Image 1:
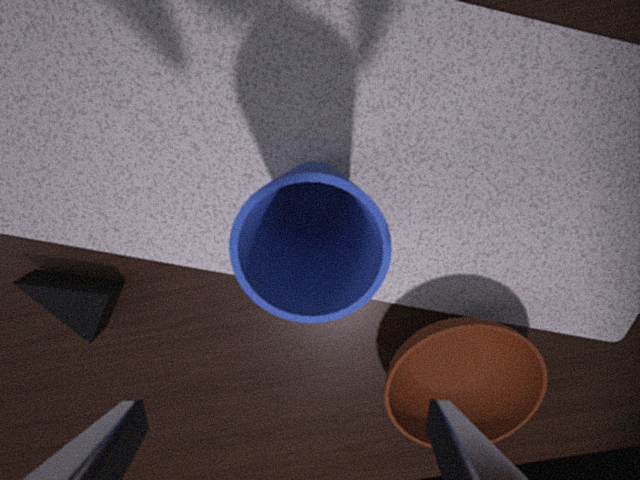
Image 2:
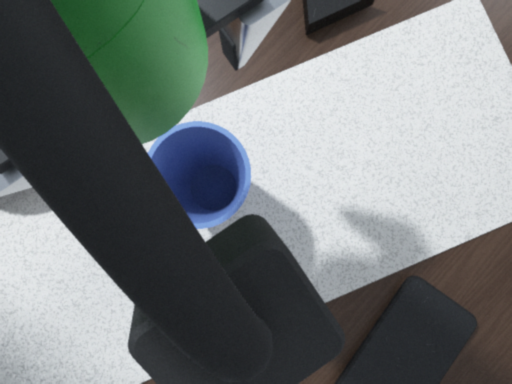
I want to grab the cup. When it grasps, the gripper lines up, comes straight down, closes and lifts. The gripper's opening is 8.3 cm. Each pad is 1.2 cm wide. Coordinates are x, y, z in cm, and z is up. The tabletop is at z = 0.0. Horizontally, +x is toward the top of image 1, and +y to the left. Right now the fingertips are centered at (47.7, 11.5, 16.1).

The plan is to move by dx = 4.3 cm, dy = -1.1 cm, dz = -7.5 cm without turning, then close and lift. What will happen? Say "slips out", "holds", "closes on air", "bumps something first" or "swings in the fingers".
holds
